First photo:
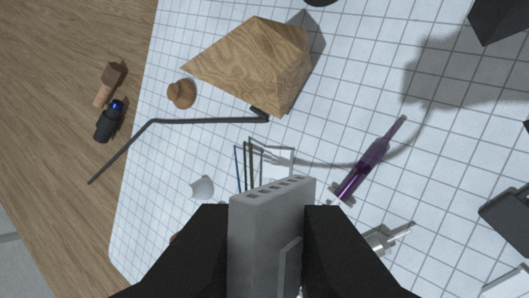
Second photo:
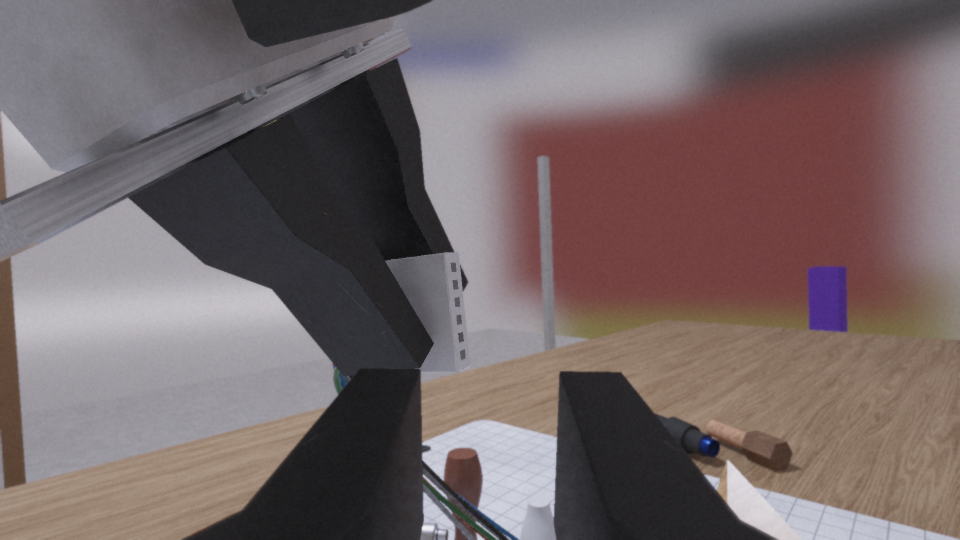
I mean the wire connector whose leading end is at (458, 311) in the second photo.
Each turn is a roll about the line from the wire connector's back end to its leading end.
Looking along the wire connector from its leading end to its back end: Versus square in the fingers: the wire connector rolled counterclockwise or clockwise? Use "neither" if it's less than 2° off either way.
clockwise
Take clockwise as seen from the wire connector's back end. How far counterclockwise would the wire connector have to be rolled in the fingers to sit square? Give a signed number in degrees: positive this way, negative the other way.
-32
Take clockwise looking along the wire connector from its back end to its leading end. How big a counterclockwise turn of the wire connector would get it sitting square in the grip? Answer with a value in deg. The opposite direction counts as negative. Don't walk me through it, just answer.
-32
